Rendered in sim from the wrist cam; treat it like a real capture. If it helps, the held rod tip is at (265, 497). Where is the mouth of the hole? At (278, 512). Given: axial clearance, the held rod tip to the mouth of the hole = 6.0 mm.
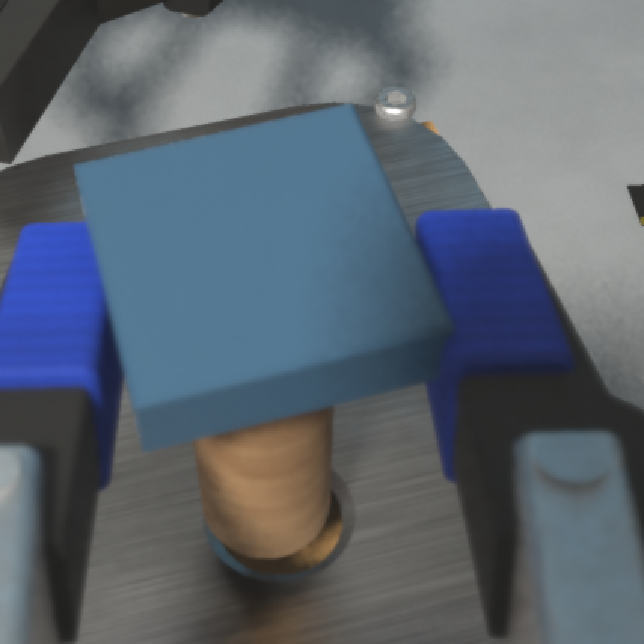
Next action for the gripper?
Tilt the held rod's upper end 7° away from the camera, pivoting on its lower end. Move the held rod 0.14 cm right and 0.19 cm away from the camera. Then guide it straight in.
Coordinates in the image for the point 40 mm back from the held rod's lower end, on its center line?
(255, 279)
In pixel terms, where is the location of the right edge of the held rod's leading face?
(329, 496)
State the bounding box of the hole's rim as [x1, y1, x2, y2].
[215, 460, 342, 569]
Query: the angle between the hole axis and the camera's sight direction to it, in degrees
33°
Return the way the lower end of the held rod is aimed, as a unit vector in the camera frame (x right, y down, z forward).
[0.06, 0.62, 0.79]
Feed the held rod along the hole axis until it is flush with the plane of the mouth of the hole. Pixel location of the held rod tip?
(266, 527)
